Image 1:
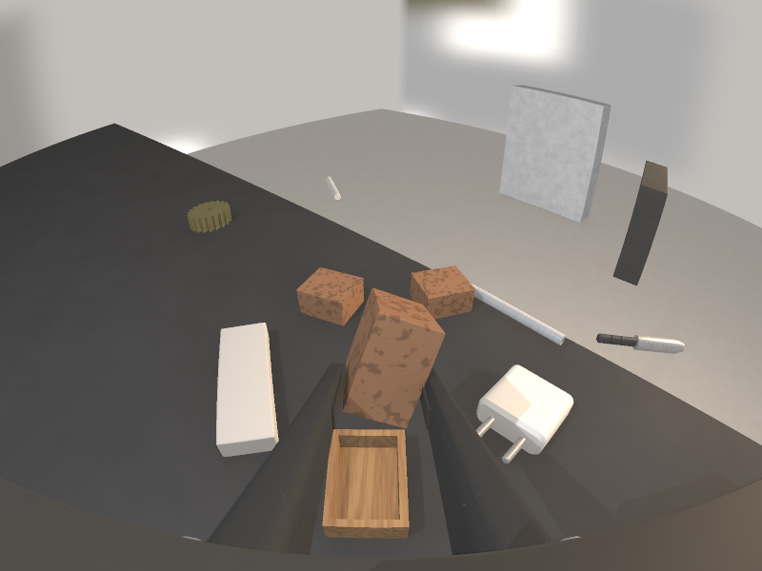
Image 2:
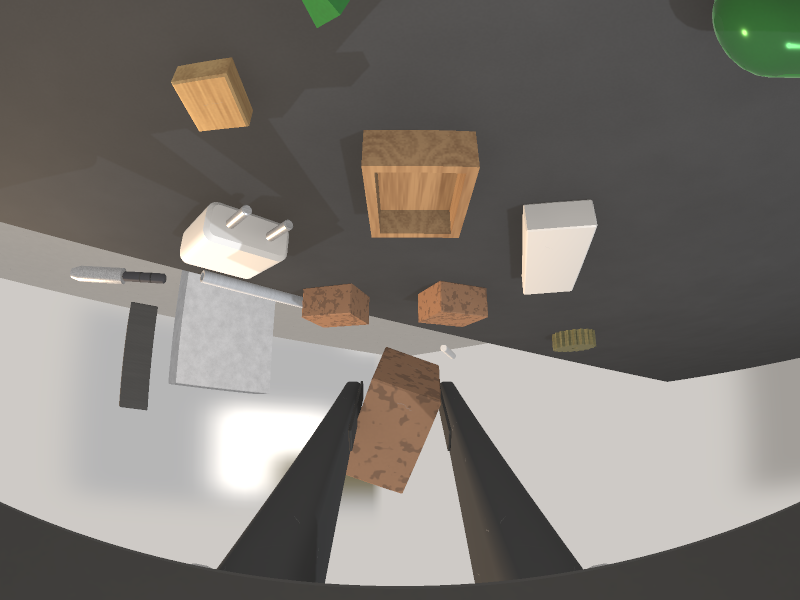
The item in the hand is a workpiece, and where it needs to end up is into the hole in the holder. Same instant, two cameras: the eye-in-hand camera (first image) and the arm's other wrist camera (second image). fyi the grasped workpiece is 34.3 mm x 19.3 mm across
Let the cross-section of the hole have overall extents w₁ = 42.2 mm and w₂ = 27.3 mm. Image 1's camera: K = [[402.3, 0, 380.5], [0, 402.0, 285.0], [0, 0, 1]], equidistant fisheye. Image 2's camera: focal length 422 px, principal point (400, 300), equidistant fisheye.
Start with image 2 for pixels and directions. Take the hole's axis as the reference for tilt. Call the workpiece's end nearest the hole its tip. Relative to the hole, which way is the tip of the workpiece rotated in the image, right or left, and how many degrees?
Right, 20 degrees
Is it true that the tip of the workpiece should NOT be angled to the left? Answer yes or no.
no
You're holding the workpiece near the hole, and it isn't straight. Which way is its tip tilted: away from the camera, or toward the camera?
toward
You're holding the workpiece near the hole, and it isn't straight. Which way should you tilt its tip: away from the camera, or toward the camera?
away
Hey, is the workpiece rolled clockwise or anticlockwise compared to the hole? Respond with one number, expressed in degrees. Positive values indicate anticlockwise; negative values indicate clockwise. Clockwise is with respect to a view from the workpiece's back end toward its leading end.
0
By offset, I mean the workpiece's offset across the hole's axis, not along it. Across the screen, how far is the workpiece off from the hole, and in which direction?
3 mm to the left
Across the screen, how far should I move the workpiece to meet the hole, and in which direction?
3 mm to the right
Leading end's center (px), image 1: (371, 395)
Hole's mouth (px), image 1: (366, 475)
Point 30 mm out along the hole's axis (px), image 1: (364, 437)
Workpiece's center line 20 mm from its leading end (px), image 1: (392, 340)
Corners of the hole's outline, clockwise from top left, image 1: (338, 435), (397, 435), (399, 519), (331, 518)
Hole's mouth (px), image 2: (417, 207)
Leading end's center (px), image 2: (410, 370)
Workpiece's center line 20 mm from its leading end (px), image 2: (388, 427)
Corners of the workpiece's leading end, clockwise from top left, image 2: (387, 346), (438, 365), (439, 401), (373, 378)
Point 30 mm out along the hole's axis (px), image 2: (419, 291)
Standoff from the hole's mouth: 55 mm
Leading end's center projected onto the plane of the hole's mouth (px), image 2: (409, 207)
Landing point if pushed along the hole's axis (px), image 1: (373, 475)
